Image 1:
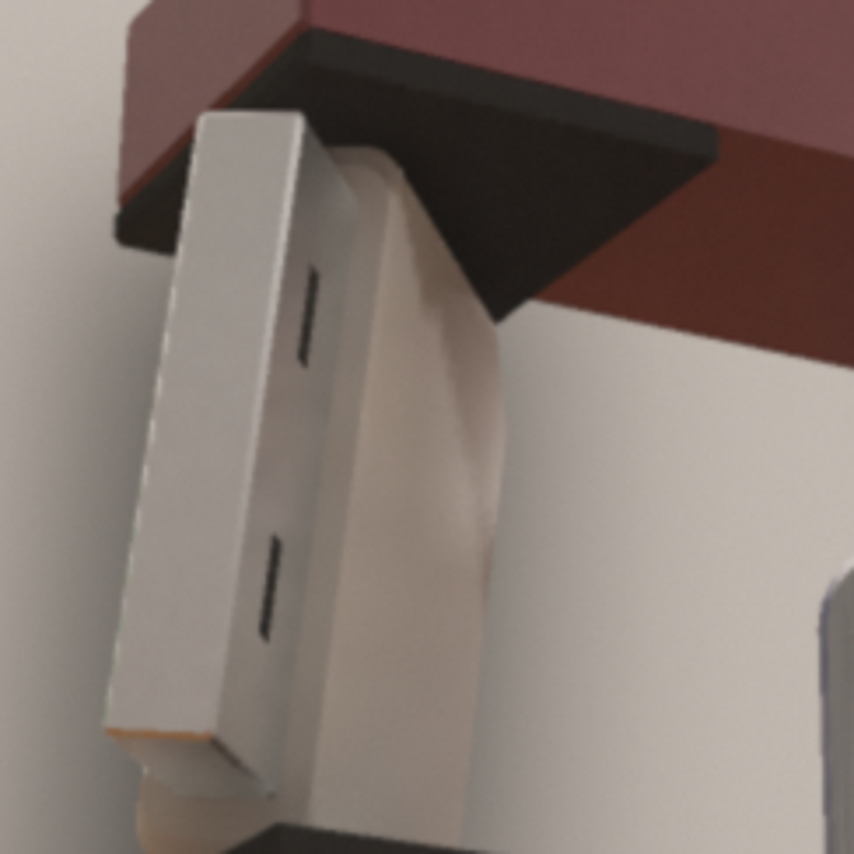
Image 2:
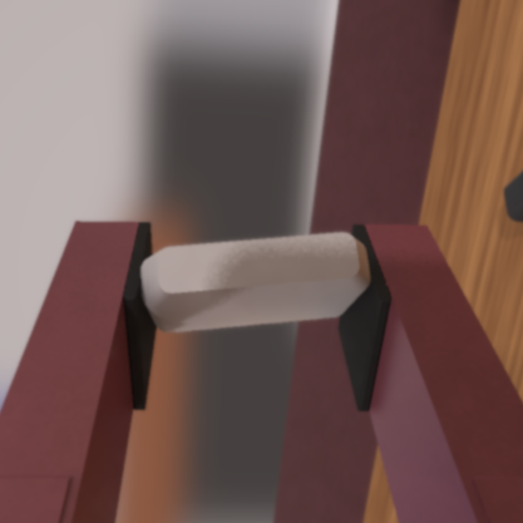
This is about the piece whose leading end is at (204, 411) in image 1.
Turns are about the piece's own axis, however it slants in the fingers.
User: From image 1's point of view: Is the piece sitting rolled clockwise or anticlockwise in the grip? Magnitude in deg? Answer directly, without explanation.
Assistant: 6° clockwise
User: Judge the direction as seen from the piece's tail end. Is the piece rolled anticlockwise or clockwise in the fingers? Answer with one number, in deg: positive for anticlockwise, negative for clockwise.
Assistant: 6
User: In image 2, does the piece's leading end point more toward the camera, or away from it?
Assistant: away
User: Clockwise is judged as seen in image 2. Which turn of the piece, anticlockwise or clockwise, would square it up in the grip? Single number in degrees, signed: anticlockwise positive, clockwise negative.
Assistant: -6
